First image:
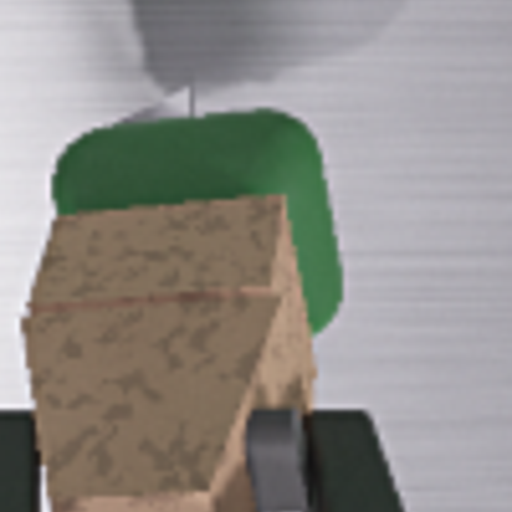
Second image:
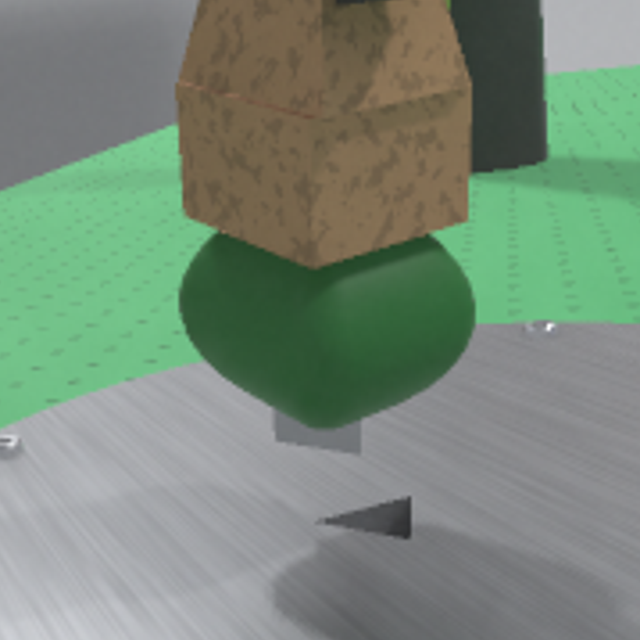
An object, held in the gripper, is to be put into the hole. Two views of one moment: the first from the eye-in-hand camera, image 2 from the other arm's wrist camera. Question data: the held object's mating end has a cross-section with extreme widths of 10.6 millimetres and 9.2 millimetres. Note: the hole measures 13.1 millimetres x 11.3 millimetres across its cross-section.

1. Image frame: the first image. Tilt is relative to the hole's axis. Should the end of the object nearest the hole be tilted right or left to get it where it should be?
left

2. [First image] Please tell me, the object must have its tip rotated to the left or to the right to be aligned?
To the left.

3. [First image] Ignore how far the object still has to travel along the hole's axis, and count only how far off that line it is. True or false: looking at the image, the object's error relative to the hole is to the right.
True

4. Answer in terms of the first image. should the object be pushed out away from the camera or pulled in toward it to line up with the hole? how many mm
pushed out away from the camera, 2 mm

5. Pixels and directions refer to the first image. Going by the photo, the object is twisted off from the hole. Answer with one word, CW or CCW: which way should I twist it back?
CW

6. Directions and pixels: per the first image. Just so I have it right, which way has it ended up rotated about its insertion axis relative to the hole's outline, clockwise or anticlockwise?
Anticlockwise

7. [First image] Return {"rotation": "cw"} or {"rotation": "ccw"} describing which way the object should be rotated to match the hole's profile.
{"rotation": "cw"}

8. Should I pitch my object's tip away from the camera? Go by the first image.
No.
